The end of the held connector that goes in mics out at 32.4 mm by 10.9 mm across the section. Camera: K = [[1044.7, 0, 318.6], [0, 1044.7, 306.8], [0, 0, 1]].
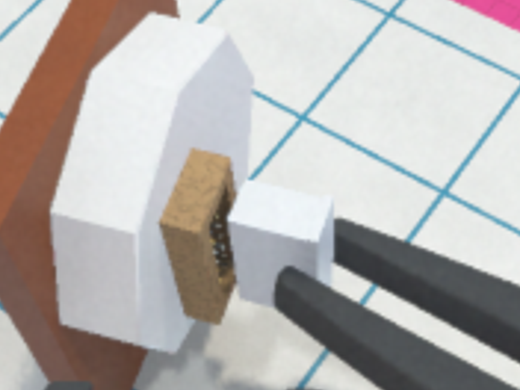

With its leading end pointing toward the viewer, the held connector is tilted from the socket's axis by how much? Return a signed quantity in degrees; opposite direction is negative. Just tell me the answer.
0.0
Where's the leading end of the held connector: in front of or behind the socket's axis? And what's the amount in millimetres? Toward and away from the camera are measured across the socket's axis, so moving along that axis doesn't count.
Unclear from this view: probably between 4.0 mm in front and 7.0 mm behind. I'd look again from closer, or from another side.
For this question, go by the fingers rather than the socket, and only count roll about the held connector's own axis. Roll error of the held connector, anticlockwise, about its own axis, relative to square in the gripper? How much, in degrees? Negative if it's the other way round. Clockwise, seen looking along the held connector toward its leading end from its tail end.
16.8
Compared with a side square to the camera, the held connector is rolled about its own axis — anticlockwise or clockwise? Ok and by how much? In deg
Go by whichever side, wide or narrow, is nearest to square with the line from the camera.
30.7° clockwise
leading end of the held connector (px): [241, 241]
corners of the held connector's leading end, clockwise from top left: [243, 178], [253, 260], [238, 298], [226, 220]
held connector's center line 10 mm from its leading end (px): [284, 252]
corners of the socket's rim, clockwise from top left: [226, 183], [239, 263], [224, 302], [208, 227]
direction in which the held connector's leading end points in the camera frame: [-0.96, -0.25, 0.15]
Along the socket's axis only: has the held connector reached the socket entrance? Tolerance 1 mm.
no
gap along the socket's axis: 3.0 mm
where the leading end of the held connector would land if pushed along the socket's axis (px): [228, 238]
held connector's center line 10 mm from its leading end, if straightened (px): [284, 252]
